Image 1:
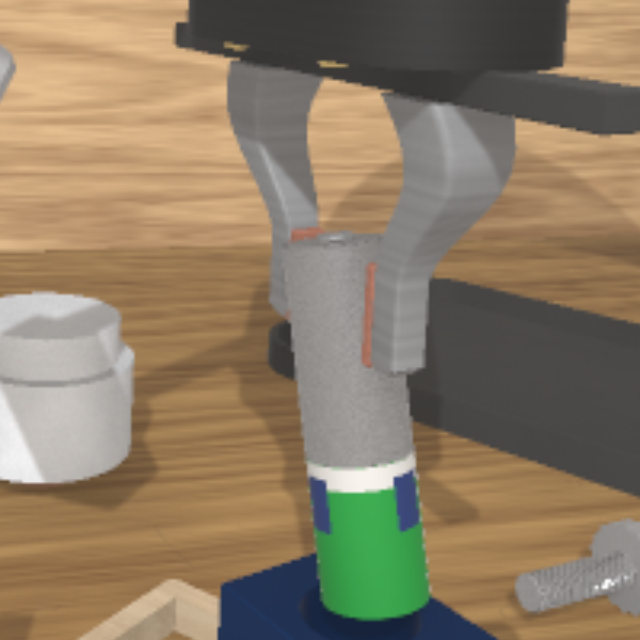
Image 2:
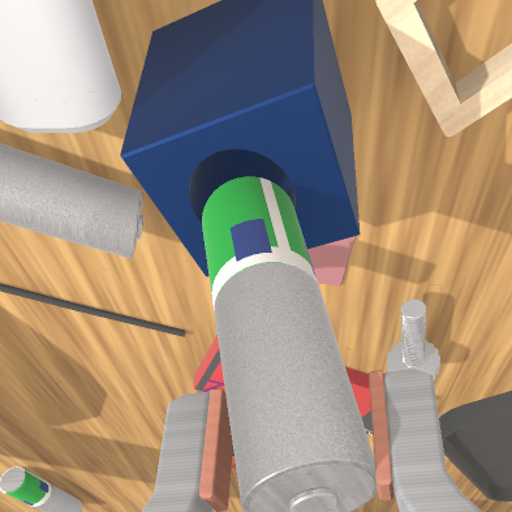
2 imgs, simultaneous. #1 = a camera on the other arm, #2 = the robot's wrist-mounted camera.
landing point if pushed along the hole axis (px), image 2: [249, 215]

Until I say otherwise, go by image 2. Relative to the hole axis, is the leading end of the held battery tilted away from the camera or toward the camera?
away

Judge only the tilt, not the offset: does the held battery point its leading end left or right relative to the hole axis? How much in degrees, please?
10° left
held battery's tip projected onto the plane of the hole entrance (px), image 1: [375, 608]
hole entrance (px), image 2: [242, 201]
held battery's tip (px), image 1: [376, 597]
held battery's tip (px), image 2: [249, 222]

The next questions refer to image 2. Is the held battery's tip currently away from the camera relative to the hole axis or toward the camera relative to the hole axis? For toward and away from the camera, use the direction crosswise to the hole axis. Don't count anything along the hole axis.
away

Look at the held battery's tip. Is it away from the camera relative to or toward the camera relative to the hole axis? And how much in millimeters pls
3.5 mm away

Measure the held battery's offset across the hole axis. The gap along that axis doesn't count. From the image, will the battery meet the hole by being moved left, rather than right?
Yes

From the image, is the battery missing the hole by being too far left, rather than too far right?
No
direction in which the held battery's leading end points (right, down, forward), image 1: [0.11, 0.99, -0.01]
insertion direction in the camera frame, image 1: [-0.04, 0.99, 0.15]
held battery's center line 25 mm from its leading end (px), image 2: [266, 296]
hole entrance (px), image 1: [359, 613]
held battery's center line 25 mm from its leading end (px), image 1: [361, 469]
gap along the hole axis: 2.2 mm

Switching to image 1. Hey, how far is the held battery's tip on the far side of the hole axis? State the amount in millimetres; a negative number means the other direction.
2.7

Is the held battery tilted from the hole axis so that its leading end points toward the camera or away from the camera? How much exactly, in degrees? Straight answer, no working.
7° toward

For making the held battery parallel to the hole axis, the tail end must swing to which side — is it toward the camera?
yes
